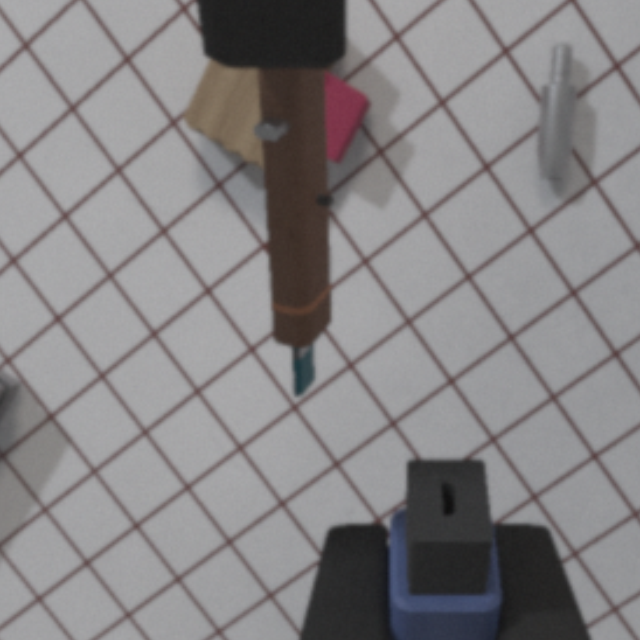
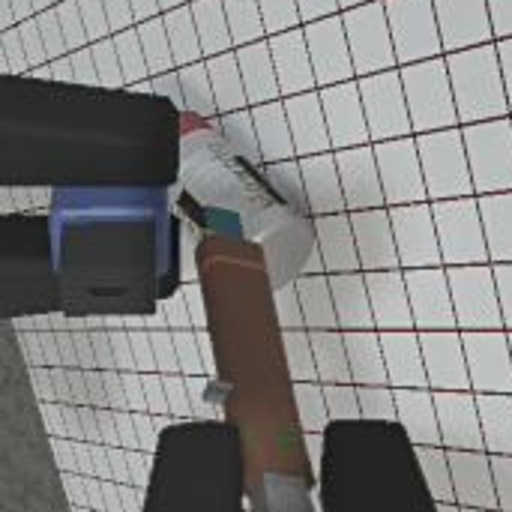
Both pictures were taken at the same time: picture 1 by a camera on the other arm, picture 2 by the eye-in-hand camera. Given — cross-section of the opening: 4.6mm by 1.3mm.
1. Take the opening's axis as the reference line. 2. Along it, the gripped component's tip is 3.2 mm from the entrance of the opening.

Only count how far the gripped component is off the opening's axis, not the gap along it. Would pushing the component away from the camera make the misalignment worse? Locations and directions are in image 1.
Yes
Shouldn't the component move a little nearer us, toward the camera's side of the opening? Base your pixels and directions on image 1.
Yes
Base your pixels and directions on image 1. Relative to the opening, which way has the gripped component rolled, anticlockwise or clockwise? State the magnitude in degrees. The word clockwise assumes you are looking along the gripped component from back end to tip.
Clockwise, 22°
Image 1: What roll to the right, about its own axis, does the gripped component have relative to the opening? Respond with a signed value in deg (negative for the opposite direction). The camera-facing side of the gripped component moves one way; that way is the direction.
-22
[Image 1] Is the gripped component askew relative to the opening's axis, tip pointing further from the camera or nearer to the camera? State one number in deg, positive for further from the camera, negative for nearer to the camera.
-6
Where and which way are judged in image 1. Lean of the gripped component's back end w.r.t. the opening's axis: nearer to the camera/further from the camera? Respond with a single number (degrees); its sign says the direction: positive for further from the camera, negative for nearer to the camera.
6
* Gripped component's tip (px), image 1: x=305, y=387
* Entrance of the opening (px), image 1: x=448, y=498
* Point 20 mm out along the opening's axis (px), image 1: x=463, y=325
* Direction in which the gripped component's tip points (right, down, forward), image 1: [0.00, 0.75, 0.66]
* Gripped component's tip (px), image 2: x=220, y=210
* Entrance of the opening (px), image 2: x=108, y=291
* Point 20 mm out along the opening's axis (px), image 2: x=102, y=421
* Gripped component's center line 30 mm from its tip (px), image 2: x=263, y=421
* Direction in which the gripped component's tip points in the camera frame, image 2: [-0.11, -0.74, 0.66]
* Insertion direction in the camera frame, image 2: [-0.01, -0.74, 0.67]
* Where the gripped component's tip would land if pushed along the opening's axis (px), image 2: x=219, y=192
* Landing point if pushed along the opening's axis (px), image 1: x=306, y=411
